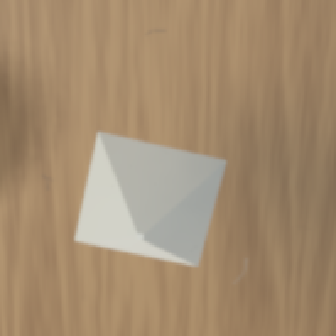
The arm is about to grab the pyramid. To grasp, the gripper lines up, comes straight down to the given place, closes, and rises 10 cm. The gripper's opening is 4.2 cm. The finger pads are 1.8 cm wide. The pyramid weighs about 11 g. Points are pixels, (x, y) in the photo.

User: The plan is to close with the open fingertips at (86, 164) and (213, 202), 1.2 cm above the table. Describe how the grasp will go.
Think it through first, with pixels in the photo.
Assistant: Way in: clear.
The fingers overlap it by 0.4 cm from their tips.
They meet a corner or a slope.
That's too steep for friction to hold.
Answer: It slips out of the fingers as they lift.
